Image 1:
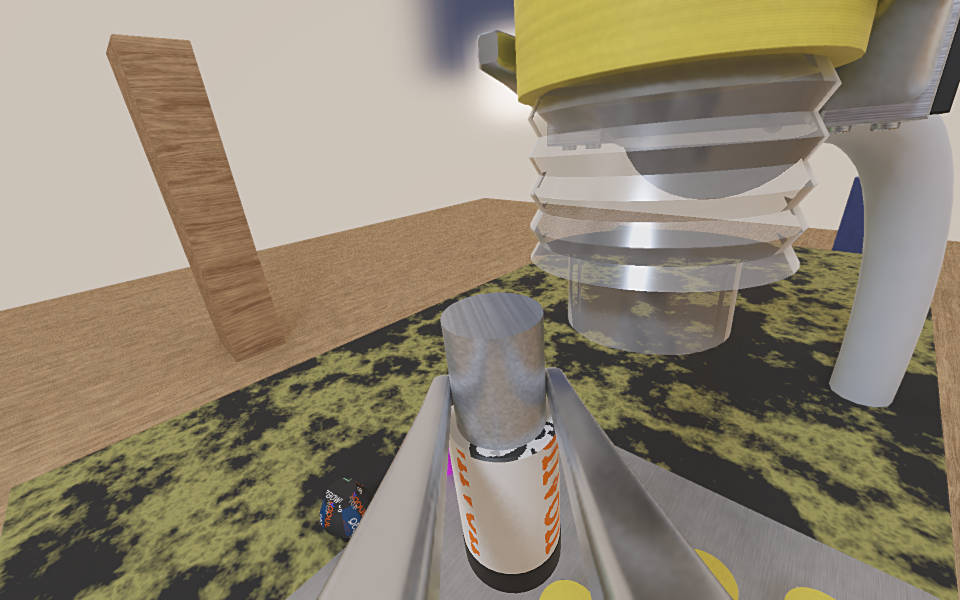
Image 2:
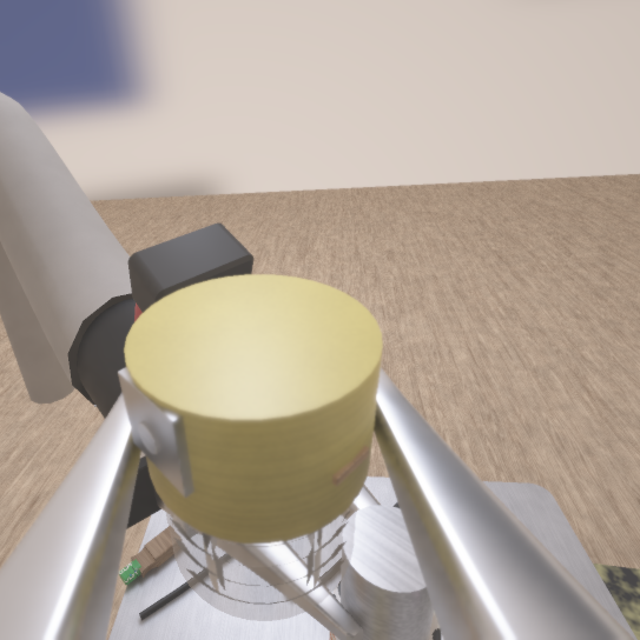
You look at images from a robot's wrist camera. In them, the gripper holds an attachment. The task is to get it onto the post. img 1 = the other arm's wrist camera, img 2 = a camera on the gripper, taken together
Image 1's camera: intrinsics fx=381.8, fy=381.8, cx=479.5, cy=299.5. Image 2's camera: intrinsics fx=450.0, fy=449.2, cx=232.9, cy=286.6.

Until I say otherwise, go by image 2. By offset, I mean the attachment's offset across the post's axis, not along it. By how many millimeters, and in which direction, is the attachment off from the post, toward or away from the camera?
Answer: 9.3 mm toward the camera
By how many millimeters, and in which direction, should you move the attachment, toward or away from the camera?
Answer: 9.3 mm away from the camera
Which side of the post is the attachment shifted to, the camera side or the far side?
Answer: The camera side, 9.3 mm.
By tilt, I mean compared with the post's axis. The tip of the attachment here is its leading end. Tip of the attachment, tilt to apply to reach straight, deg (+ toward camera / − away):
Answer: 3°
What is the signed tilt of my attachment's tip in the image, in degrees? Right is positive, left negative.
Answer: -2°
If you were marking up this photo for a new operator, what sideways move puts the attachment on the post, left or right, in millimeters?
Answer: Right, 30.4 mm
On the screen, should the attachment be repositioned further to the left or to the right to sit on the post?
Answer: It should be repositioned further to the right.
